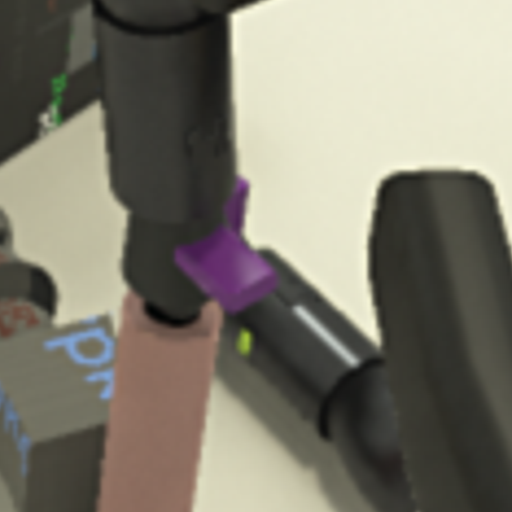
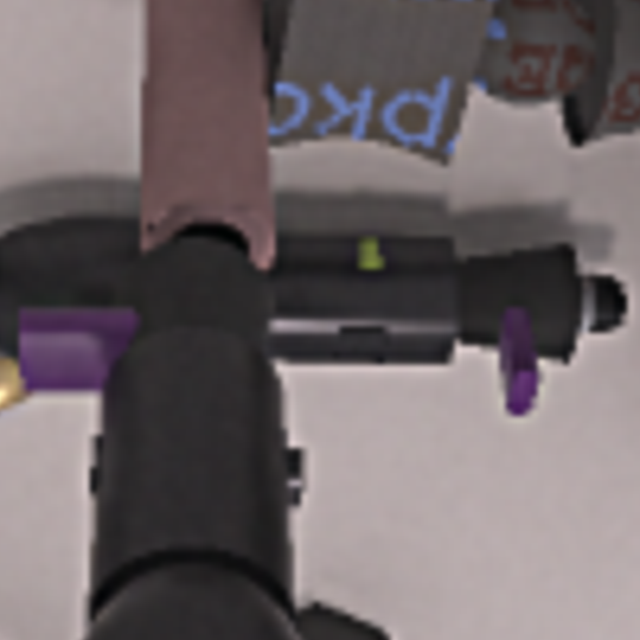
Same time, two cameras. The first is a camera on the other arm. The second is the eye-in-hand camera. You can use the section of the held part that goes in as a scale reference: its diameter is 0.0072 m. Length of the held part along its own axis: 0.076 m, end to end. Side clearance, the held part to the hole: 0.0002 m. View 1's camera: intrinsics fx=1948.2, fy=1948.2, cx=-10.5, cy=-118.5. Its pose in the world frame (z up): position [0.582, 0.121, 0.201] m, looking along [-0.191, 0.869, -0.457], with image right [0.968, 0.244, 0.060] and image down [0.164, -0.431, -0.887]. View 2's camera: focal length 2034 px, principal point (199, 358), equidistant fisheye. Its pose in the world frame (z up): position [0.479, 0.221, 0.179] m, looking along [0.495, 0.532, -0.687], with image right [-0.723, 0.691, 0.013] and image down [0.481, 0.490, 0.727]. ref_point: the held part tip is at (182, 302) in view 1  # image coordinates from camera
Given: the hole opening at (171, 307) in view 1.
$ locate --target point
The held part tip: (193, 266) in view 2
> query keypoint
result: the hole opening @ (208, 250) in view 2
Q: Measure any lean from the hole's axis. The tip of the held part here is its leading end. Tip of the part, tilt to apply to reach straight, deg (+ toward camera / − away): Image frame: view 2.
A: 11.6°
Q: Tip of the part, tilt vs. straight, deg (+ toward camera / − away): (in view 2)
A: -11.6°
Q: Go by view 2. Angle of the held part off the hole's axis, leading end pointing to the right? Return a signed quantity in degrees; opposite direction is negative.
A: 0.5
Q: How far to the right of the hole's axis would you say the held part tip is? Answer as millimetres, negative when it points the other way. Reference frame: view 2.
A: -1.4
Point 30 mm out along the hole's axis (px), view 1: (197, 107)
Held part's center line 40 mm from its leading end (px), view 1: (164, 52)
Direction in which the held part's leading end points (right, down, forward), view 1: [0.11, 0.82, 0.56]
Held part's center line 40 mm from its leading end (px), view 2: (192, 550)
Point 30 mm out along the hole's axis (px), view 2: (213, 503)
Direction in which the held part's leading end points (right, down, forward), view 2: [0.00, -0.57, 0.82]
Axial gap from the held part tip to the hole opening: 1.8 mm
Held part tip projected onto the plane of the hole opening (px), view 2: (192, 253)
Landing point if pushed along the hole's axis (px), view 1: (180, 313)
